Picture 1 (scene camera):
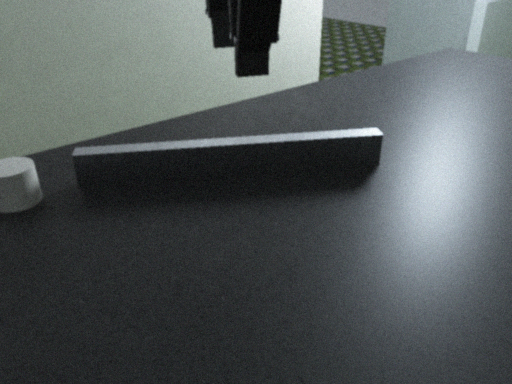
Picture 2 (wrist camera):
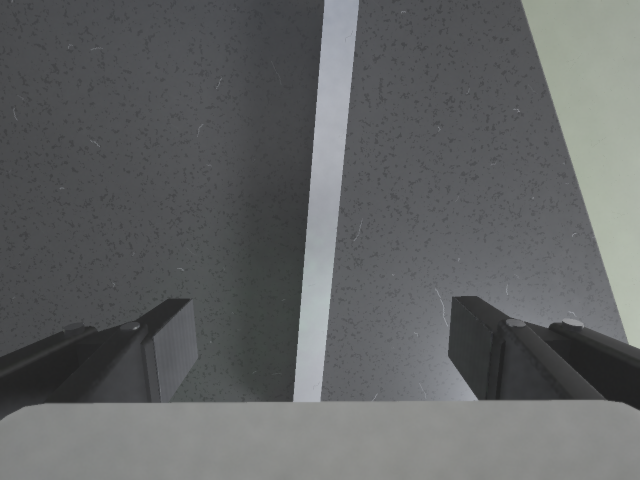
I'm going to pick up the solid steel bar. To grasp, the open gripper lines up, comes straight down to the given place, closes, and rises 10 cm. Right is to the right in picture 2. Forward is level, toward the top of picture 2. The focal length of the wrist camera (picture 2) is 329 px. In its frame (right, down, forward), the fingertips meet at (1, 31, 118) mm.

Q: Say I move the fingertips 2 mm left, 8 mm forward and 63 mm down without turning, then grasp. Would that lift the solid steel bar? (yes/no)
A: no

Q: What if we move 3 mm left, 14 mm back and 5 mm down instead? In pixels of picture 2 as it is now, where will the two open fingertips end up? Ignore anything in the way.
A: (197, 356) and (434, 354)

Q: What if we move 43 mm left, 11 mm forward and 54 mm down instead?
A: (150, 260) and (327, 259)

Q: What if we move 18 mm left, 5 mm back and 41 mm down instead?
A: (189, 299) and (378, 297)

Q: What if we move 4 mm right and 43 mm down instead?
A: (236, 287) and (424, 286)
